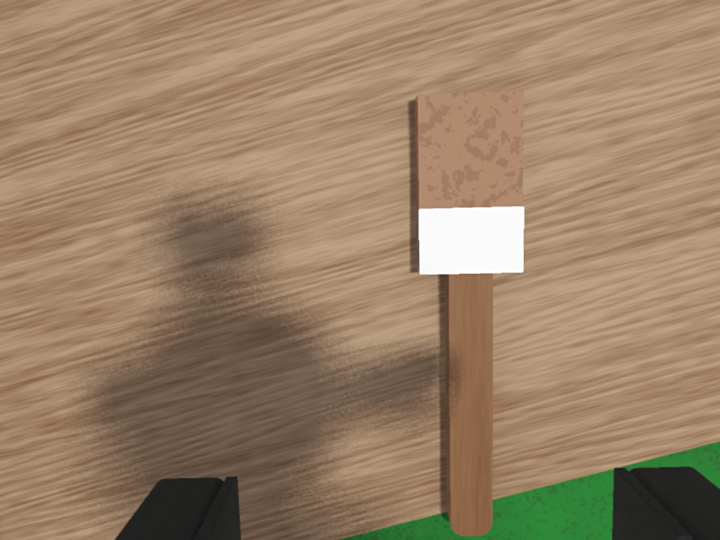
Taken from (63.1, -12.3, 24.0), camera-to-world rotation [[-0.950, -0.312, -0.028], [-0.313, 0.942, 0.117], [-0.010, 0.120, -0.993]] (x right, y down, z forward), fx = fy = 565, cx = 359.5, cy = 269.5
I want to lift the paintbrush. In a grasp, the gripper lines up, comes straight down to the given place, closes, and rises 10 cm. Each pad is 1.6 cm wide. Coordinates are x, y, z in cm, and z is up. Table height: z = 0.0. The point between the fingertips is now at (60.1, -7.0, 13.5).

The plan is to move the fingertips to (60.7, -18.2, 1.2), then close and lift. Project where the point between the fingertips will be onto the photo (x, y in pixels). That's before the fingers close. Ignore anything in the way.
(470, 76)

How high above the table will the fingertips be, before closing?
1.2 cm

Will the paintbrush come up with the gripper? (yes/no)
no
